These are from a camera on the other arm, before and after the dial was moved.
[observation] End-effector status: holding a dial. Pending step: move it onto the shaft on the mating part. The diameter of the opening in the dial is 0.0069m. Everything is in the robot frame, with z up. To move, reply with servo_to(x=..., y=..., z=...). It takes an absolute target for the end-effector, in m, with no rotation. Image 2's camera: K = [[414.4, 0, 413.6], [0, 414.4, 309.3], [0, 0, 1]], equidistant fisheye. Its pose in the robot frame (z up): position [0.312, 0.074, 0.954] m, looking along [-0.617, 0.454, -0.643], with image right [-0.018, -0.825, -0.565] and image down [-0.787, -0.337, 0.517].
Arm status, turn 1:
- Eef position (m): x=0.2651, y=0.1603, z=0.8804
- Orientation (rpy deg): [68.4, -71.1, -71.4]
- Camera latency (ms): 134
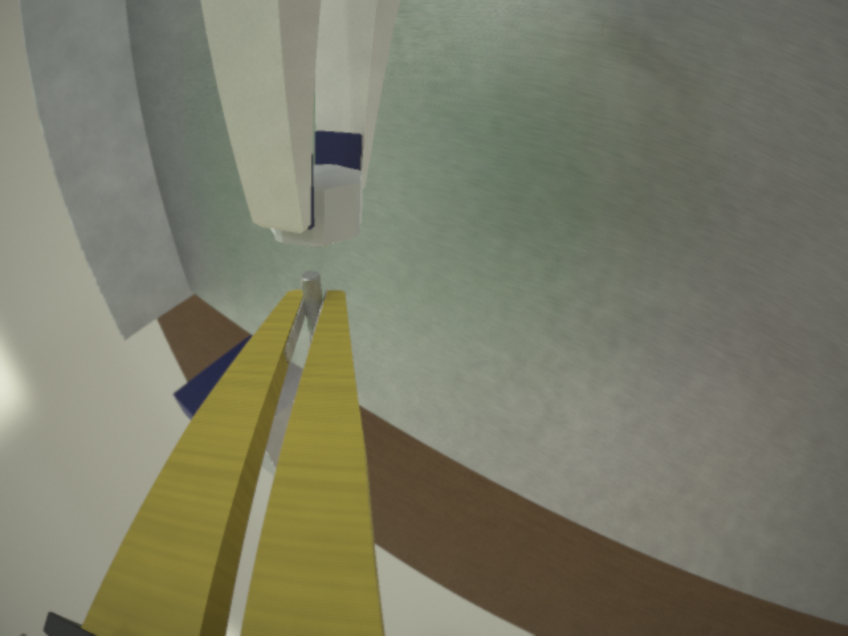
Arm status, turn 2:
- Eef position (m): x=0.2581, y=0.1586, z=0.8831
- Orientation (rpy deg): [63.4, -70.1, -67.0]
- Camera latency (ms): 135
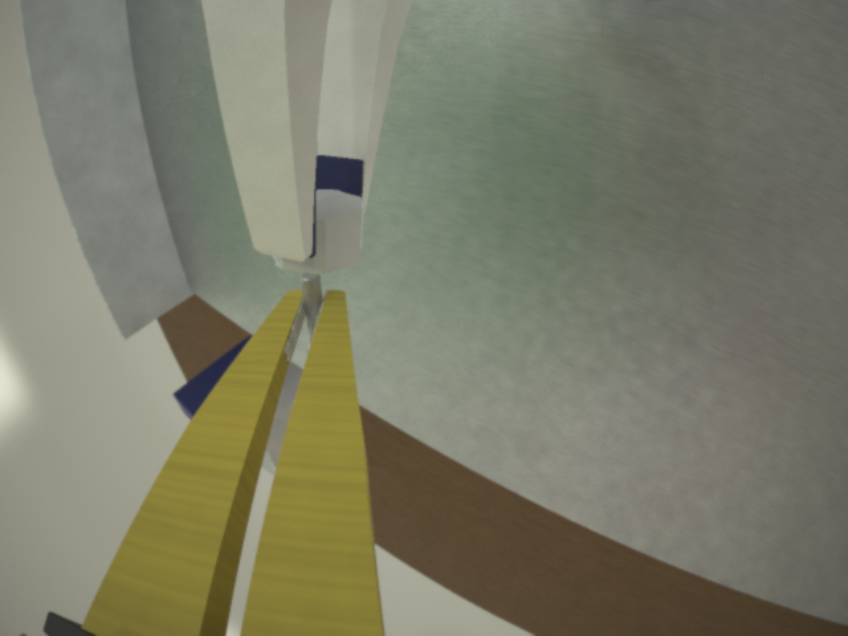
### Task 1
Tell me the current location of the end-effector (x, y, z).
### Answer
x=0.2581, y=0.1586, z=0.8831
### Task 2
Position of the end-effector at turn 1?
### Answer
x=0.2651, y=0.1603, z=0.8804
